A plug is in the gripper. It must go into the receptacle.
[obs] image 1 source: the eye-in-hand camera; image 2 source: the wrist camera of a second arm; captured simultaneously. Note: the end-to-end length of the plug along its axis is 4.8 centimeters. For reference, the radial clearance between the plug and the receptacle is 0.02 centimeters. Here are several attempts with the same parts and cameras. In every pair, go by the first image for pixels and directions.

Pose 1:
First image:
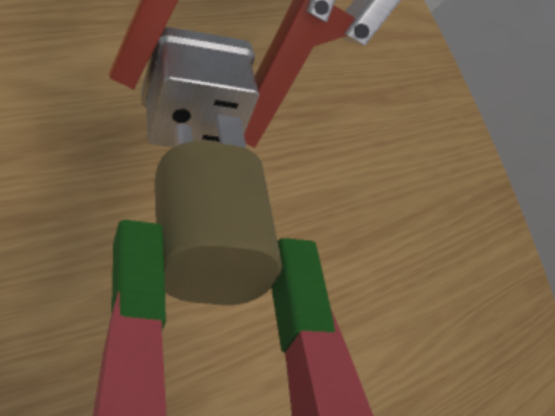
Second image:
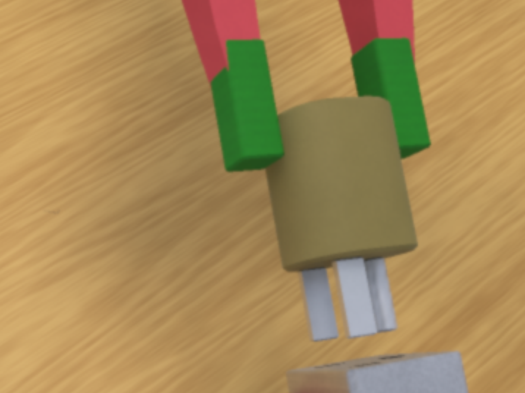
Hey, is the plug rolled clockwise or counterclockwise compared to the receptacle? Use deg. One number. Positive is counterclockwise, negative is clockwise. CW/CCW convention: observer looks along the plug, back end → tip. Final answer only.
0
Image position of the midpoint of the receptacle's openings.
[202, 119]
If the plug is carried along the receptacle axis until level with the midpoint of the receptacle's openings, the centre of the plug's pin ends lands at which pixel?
[202, 119]

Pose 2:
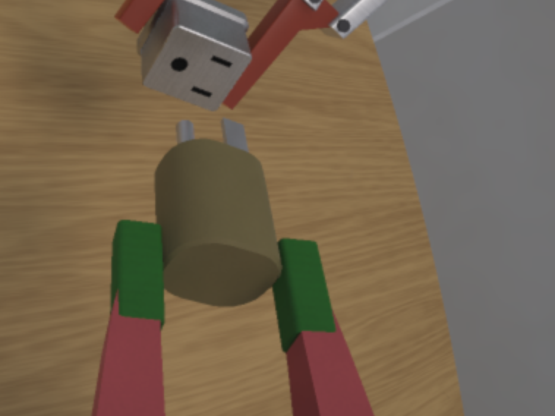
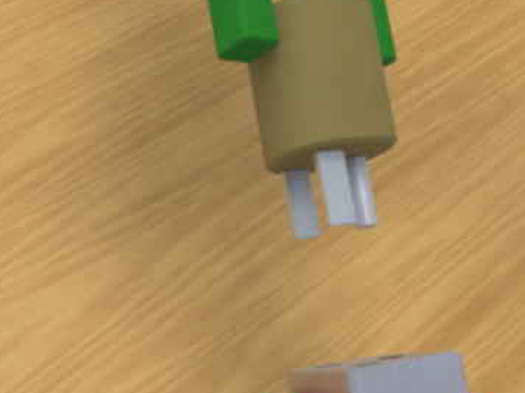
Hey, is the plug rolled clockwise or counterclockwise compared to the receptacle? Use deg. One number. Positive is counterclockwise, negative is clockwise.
0
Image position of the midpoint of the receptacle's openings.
[196, 71]
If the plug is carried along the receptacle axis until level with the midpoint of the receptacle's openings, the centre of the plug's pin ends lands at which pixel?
[196, 71]

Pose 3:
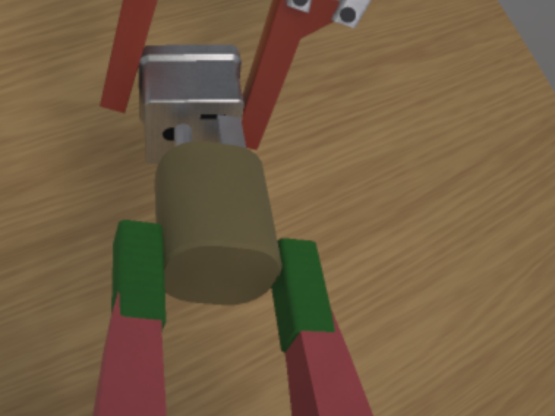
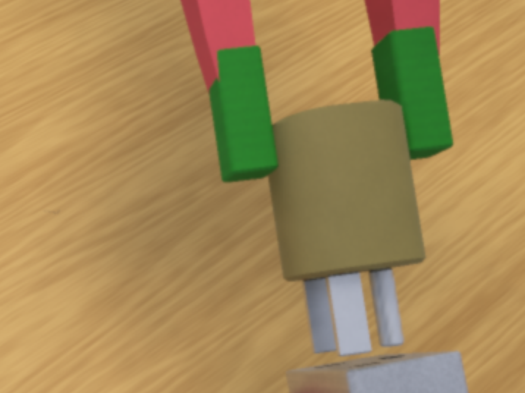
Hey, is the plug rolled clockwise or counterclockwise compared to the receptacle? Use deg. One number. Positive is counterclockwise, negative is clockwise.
-12
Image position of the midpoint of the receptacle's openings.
[192, 133]
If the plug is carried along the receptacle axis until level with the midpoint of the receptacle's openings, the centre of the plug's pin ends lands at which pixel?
[203, 125]

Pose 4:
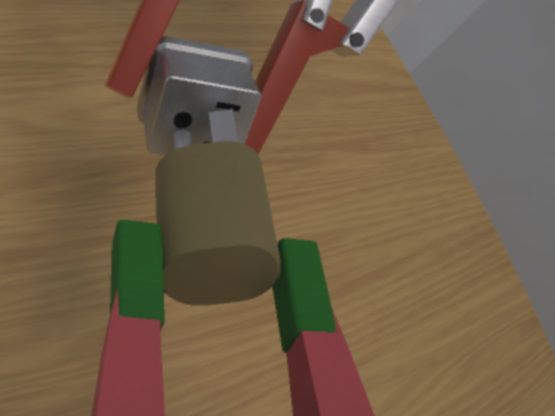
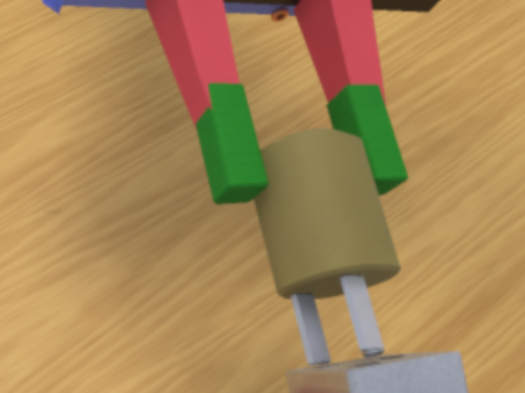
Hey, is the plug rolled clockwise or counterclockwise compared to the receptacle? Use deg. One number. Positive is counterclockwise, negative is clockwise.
22
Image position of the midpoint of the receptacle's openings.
[203, 123]
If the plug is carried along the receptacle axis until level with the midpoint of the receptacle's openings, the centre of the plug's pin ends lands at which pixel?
[203, 130]
